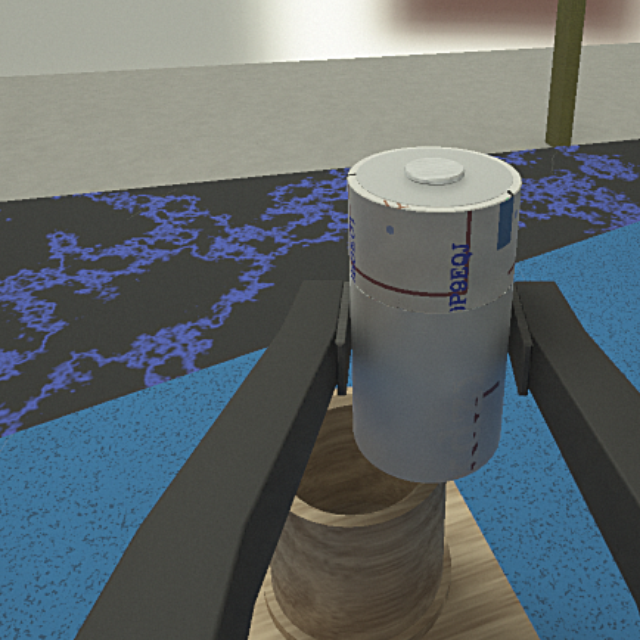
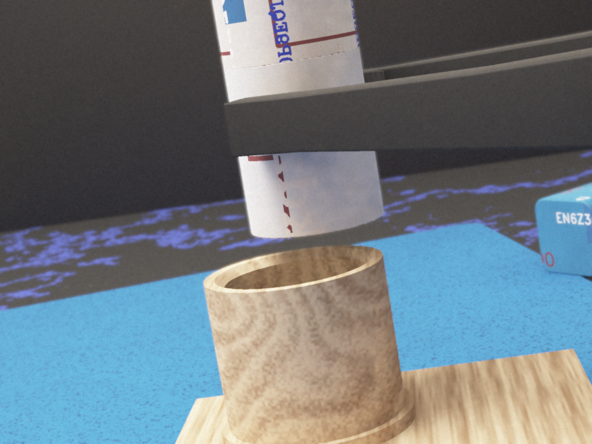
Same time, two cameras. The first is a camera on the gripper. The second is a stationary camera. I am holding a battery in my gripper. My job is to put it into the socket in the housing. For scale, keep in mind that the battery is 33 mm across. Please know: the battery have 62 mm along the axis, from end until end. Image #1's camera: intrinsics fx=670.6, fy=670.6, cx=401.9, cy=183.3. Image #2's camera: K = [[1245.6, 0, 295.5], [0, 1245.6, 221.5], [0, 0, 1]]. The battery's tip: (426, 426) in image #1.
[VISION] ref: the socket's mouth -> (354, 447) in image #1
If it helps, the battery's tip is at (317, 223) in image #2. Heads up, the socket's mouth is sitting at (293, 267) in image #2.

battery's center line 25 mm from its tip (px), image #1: (429, 332)
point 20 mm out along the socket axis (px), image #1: (352, 376)
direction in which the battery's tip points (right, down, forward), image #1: [-0.01, 0.92, 0.38]
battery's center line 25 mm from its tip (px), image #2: (301, 123)
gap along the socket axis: 7 mm
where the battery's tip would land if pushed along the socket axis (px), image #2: (322, 250)
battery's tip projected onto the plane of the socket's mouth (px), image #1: (426, 450)

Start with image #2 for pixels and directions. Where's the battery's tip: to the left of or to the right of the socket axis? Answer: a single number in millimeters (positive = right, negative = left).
8

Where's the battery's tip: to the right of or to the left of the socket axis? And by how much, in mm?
8 mm right

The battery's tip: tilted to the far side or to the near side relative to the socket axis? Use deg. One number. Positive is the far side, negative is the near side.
0

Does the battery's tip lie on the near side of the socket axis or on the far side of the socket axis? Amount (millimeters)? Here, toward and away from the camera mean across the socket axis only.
14 mm to the far side

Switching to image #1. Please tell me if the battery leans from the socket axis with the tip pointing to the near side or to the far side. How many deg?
0 degrees
